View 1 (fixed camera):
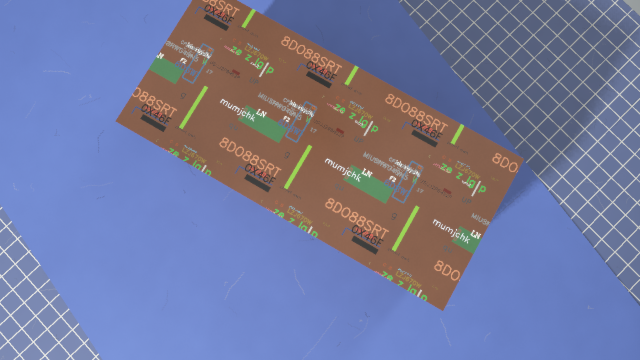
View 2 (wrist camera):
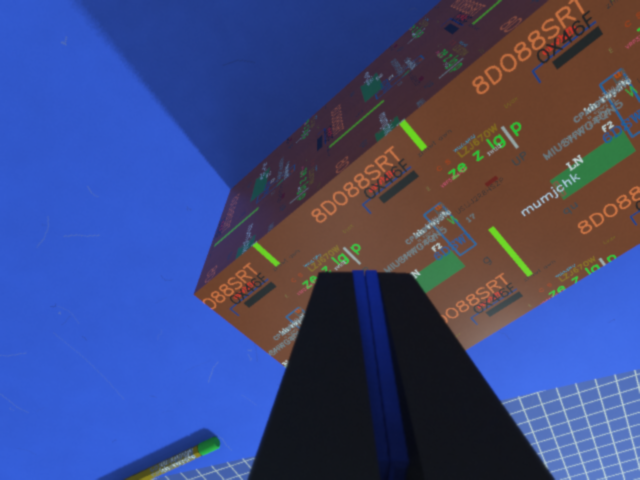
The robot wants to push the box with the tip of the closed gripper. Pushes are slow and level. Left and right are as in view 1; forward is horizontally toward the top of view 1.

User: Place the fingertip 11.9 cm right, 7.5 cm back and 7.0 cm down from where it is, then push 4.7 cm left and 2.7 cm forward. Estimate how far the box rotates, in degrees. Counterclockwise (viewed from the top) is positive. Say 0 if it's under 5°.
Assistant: 9
